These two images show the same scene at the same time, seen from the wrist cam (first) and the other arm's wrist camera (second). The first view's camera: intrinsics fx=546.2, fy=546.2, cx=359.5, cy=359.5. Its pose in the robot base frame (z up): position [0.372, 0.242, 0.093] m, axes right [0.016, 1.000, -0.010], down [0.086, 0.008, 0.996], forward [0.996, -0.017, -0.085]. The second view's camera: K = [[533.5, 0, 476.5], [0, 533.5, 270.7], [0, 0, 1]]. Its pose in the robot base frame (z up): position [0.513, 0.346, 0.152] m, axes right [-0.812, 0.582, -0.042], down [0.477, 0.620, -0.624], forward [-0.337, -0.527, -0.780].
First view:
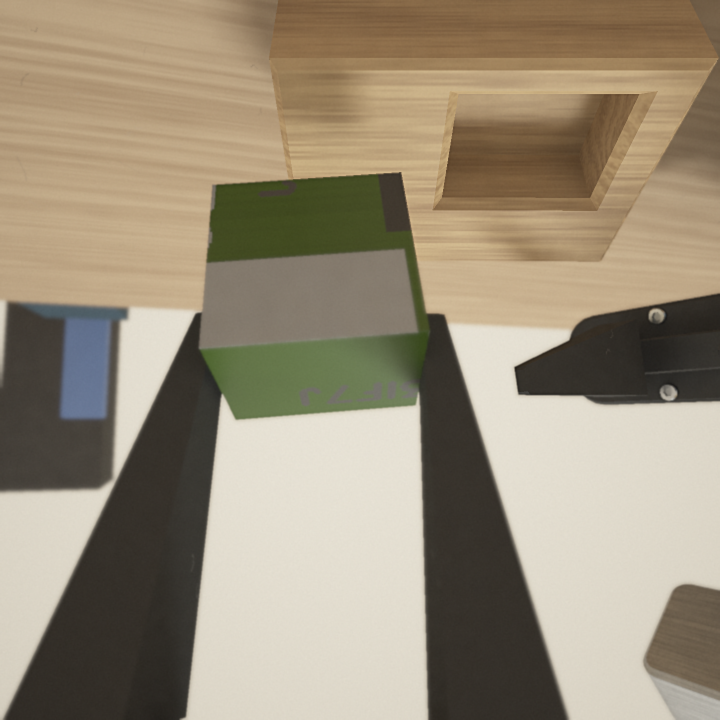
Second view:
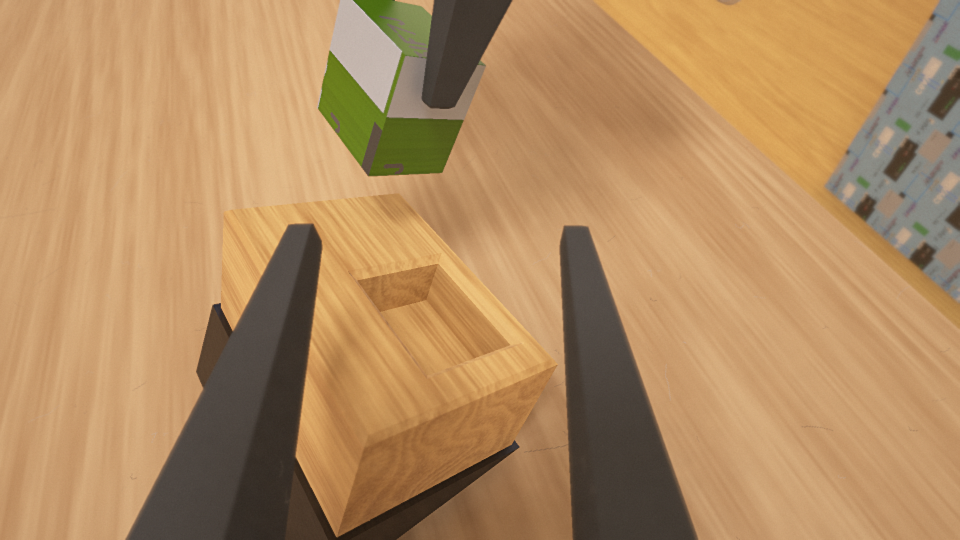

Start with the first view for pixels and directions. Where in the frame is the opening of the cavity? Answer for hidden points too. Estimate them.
[531, 157]

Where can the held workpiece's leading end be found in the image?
[313, 228]

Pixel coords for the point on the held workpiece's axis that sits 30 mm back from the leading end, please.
[320, 371]

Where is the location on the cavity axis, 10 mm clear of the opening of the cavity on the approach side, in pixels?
[539, 192]

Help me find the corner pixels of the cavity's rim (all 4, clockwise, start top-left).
[459, 100], [642, 100], [591, 204], [442, 203]

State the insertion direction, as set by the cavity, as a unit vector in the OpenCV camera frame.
[0.02, -0.87, 0.49]

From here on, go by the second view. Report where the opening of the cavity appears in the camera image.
[435, 306]

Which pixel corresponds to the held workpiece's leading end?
[379, 140]

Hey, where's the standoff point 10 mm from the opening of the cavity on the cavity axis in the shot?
[445, 276]

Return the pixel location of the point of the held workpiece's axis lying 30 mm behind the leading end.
[412, 34]

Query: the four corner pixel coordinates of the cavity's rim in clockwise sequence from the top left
[358, 274], [440, 258], [513, 339], [429, 369]

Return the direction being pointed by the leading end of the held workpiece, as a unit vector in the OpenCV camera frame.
[-0.37, 0.70, 0.60]

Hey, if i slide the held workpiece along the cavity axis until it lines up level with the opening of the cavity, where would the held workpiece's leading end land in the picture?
[365, 209]

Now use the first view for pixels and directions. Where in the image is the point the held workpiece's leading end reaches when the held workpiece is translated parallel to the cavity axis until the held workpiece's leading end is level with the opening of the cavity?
[319, 144]

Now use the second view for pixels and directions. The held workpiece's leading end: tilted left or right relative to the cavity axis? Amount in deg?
left, 5°

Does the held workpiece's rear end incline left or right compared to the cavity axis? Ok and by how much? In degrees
right, 5°

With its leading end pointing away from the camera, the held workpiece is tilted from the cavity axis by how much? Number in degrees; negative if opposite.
3

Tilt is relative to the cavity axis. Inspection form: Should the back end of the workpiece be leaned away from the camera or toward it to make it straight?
The back end should be leaned 3° away from the camera.

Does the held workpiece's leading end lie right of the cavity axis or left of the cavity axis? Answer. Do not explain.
left

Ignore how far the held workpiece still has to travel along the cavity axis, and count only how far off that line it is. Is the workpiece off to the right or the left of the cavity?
It's off to the left.

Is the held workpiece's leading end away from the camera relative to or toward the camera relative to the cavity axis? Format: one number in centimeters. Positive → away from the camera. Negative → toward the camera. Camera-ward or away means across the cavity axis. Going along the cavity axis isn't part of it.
3.55

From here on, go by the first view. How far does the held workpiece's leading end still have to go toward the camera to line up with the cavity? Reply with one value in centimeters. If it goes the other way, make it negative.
-0.95

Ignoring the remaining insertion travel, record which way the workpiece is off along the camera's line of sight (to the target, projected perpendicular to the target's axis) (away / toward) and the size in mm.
Toward, 9.5 mm
